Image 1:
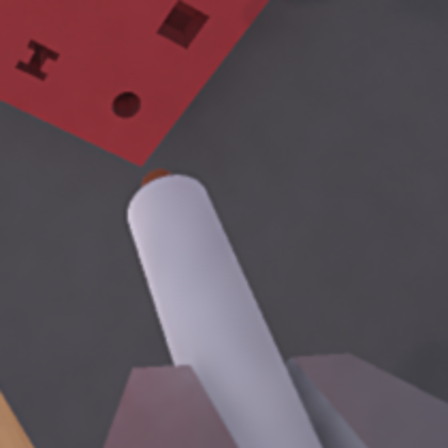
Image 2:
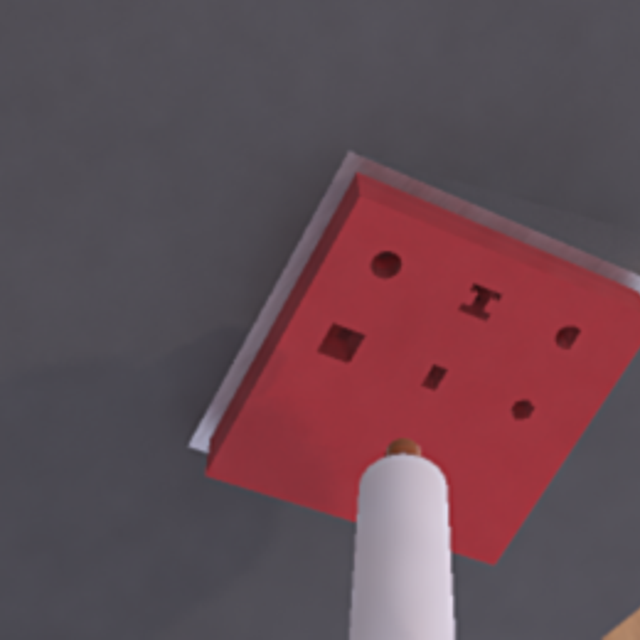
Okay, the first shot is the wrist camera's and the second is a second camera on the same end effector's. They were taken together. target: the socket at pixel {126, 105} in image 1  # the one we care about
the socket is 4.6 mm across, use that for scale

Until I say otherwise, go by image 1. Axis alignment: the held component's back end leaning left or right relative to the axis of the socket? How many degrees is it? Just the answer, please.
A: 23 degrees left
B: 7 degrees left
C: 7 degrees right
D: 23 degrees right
C
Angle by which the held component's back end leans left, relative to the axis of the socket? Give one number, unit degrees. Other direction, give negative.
-7
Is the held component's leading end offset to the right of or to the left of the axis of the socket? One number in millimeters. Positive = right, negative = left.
3
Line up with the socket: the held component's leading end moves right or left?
Left
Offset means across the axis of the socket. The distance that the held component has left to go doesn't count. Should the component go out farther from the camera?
Yes
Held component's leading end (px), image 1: (157, 181)
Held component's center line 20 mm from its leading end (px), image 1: (198, 289)
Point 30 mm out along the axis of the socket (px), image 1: (143, 223)
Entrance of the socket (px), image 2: (386, 265)
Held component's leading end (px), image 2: (403, 451)
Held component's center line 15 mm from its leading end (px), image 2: (402, 562)
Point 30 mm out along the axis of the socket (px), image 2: (412, 406)
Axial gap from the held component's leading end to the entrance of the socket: 30 mm
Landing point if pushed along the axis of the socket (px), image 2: (379, 303)
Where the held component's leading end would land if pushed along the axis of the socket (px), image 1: (137, 66)
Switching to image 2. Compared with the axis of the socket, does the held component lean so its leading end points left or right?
Right
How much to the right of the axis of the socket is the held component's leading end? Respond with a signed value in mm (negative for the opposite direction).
-2
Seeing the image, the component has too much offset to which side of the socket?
The left
